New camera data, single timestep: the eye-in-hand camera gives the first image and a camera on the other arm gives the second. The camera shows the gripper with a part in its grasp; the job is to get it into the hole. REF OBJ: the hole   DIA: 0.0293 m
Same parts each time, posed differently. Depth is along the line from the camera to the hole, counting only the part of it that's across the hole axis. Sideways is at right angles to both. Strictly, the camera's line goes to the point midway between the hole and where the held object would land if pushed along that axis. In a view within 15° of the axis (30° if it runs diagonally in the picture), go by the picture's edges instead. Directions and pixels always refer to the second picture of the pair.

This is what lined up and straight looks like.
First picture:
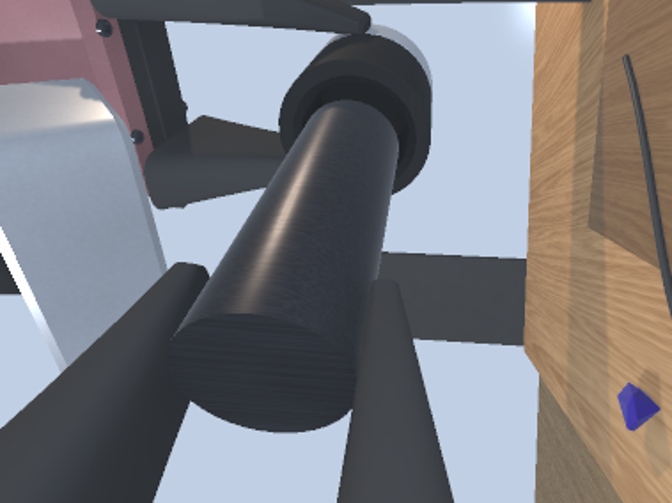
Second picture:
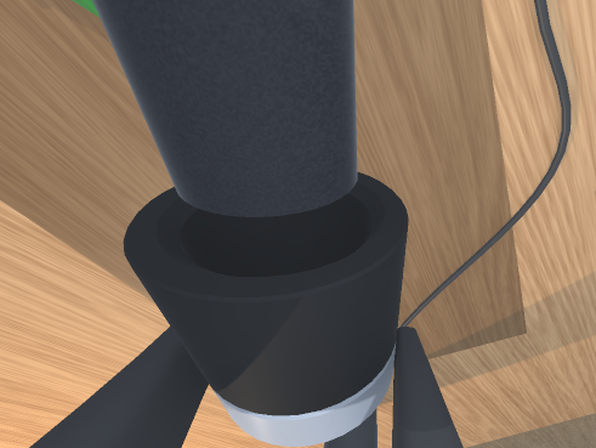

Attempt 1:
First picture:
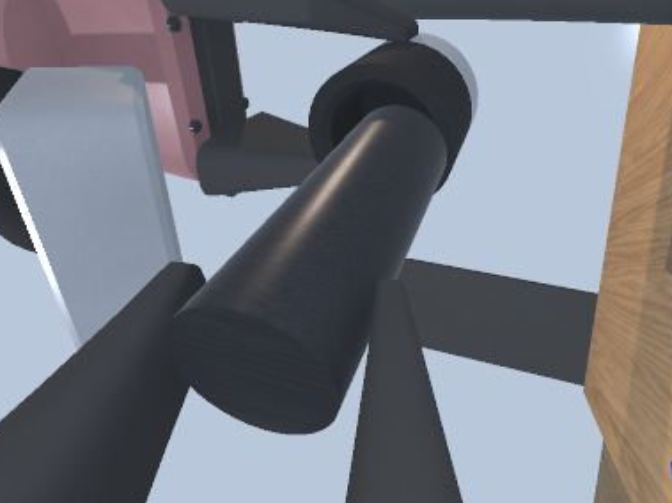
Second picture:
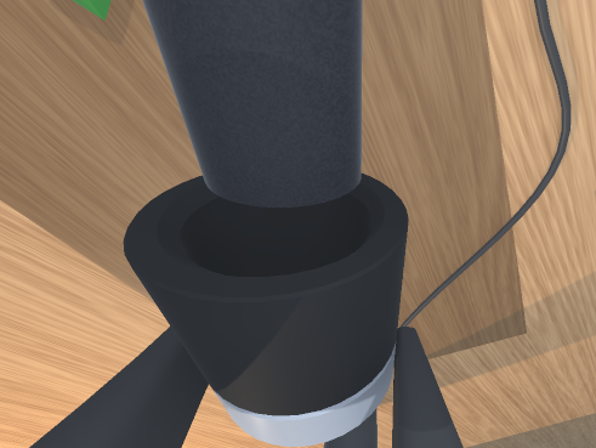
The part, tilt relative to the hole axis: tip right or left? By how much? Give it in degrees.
left, 1.1°
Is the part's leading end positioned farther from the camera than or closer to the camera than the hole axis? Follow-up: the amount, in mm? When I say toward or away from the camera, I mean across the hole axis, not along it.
farther, 6.3 mm
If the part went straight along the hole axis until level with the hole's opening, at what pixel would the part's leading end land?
(291, 190)
